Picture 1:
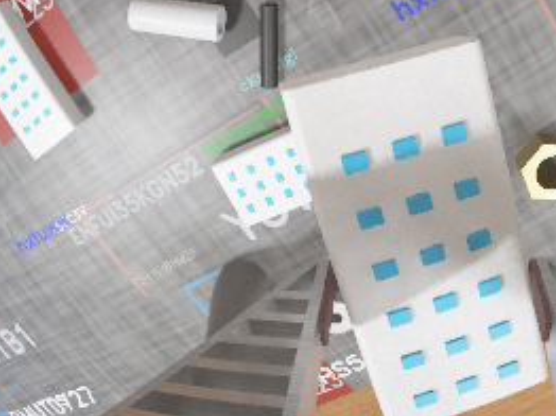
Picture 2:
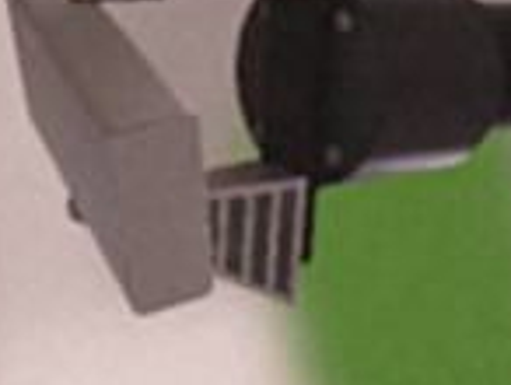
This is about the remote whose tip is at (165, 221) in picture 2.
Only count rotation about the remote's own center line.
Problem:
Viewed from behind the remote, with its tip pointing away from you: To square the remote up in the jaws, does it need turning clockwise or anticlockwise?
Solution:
anticlockwise
